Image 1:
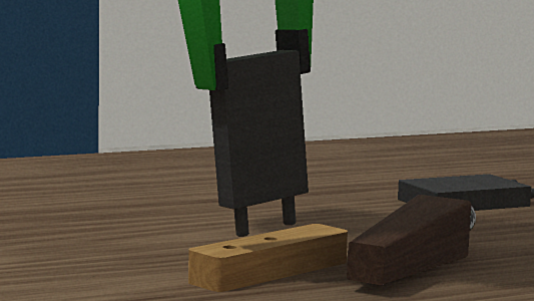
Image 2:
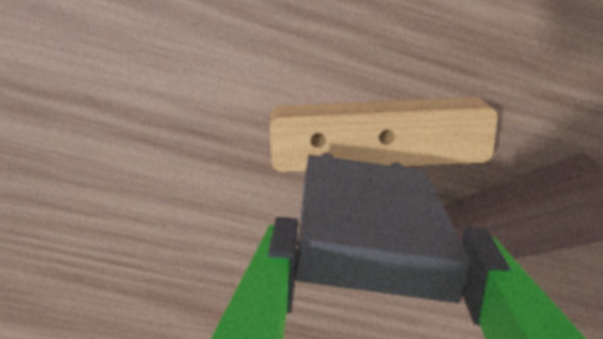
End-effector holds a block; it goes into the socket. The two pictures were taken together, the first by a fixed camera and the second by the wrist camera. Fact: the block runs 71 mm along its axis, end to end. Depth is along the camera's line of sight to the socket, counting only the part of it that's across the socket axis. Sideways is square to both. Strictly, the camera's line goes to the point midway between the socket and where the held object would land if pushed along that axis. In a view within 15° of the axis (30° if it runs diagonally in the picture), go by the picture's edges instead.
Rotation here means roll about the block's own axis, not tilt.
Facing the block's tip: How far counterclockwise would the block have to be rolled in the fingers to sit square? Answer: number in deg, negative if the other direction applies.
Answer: -5
